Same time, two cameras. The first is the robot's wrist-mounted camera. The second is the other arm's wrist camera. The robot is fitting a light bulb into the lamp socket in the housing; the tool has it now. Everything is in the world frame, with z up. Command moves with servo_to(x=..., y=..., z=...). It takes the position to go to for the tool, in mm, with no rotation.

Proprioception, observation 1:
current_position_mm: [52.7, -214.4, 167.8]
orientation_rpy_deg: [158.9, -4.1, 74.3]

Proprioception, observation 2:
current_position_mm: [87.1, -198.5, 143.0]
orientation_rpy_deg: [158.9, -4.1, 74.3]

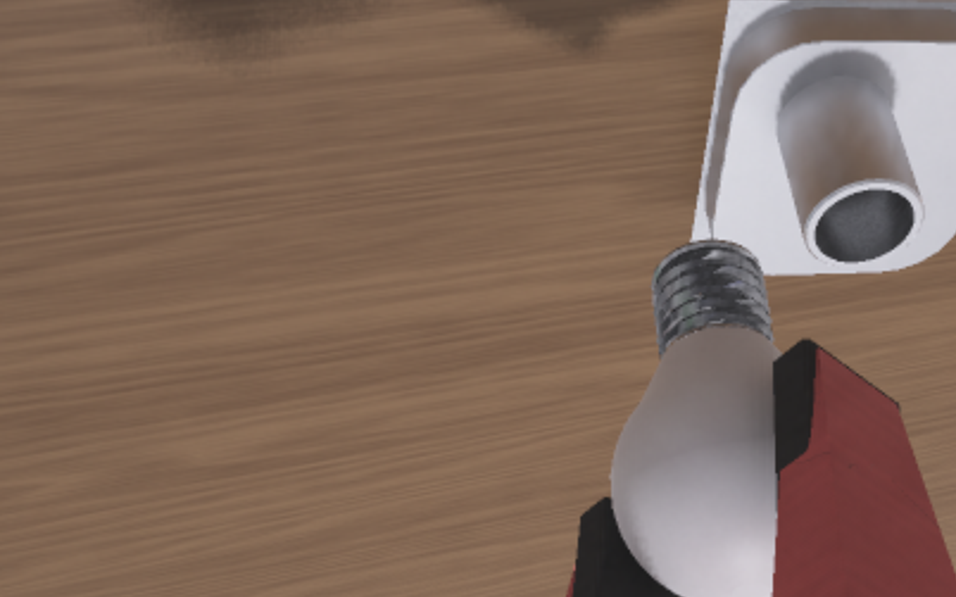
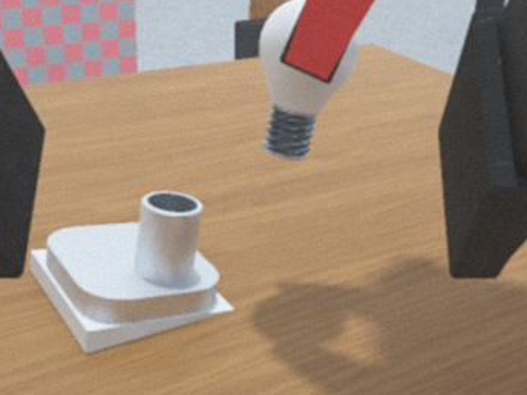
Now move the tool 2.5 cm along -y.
servo_to(x=87.1, y=-223.5, z=143.0)
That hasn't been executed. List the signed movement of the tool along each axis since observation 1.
[34.4, 15.9, -24.8]
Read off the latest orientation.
[158.9, -4.1, 74.3]
